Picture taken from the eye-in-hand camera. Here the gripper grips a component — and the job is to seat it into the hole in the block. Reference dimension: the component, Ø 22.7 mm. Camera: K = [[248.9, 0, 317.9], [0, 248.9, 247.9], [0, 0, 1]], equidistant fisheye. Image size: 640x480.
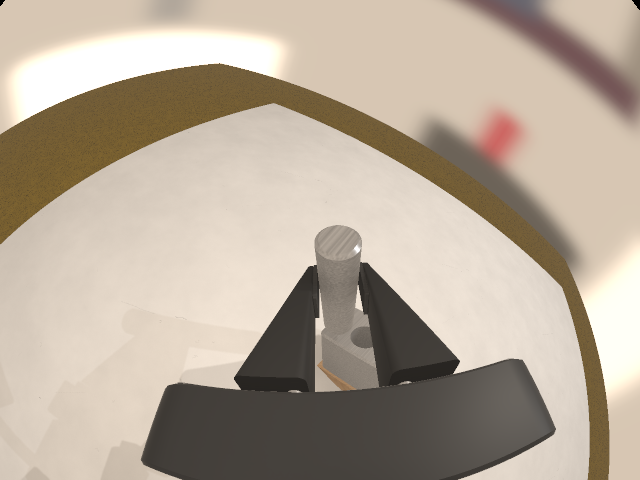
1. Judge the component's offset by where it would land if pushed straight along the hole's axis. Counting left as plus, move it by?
-21.7 mm

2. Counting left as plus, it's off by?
21.7 mm

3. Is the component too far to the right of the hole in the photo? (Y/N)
N

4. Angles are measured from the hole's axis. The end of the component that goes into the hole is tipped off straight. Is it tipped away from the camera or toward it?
away

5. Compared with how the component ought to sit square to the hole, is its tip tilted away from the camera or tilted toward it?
Away from the camera

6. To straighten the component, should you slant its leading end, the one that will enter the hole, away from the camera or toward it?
toward

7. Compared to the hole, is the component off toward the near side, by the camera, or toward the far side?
Toward the far side, 2.1 mm.

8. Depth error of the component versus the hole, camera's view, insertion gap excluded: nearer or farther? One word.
farther
